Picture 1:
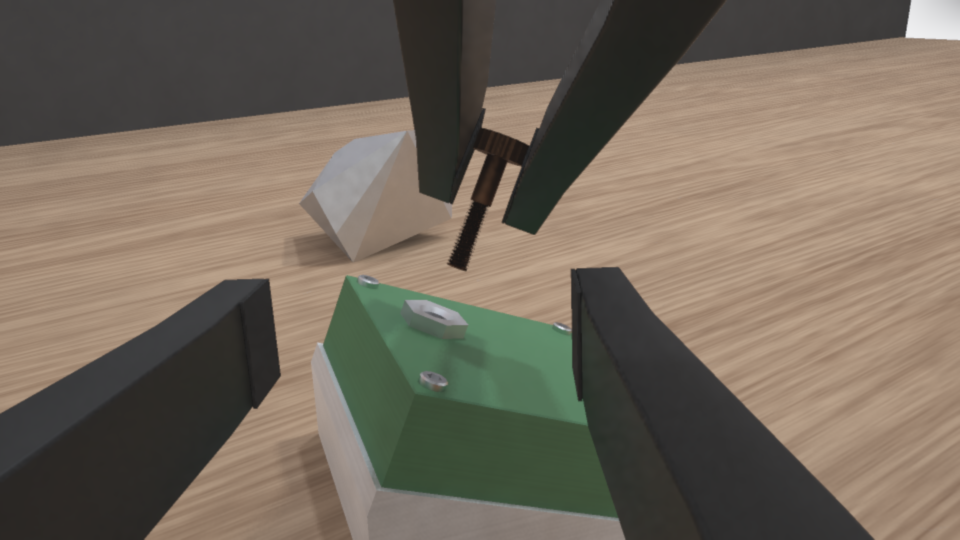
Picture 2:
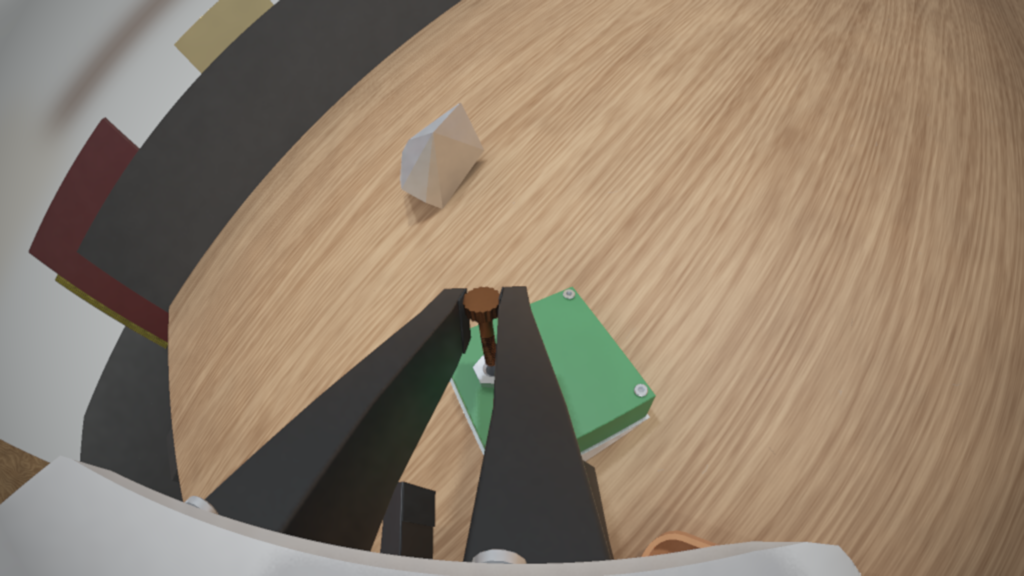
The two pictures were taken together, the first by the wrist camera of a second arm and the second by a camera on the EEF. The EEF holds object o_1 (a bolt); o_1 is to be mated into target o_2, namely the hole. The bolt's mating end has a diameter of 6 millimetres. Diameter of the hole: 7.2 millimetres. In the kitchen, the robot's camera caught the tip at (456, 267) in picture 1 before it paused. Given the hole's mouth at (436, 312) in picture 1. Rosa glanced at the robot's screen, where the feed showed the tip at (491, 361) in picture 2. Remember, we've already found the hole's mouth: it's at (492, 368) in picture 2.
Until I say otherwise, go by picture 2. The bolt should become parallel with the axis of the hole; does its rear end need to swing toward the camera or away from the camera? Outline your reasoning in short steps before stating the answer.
Tip at (491, 361)
30 mm back along its center line: (483, 311)
If it were straight, that would be at (482, 318)
The difference has a component of 7.5 px away from the camera
At about 2.06 px/mm, that's 7.5 / 2.06 = 3.6 mm
Its rear end leans asin(3.6 / 30) = 7° that way, so its tip points toward the camera
=> toward
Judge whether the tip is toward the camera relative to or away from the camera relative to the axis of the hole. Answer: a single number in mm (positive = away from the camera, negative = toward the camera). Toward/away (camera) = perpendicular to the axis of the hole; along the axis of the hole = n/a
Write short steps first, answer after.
Picture 2: tip at (491, 361), hole at (492, 368)
Picture 1: tip at (456, 267), hole at (436, 312)
Let g be the gap along the axis, d the offset away from picture 2's camera, and s the offset to the right in picture 2
s ≈ 0.0 mm
In picture 2 it looks 2.9 mm out along the axis: 0.53 g + 0.85 d = 2.9
In picture 1 it looks 12.8 mm out along the axis: 0.96 g + 0.26 d + 0.05 s = 12.8
Solving: g = 14.9 mm, d = -5.9 mm
=> -5.9
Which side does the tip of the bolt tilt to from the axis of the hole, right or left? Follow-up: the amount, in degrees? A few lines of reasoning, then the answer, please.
Tip at (491, 361)
30 mm back along its center line: (483, 311)
If it were straight, that would be at (482, 318)
The difference has a component of 2.5 px right
At about 2.66 px/mm, that's 2.5 / 2.66 = 0.9 mm
Its rear end leans asin(0.9 / 30) = 2° that way, so its tip points left
=> 2° left
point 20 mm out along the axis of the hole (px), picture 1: (460, 244)
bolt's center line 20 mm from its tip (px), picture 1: (483, 196)
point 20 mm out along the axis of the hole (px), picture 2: (487, 343)
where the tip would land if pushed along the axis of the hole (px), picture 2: (495, 378)
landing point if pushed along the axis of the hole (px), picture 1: (438, 318)
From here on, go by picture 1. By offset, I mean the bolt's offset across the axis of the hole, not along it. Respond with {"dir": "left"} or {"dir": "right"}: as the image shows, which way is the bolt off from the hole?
{"dir": "right"}
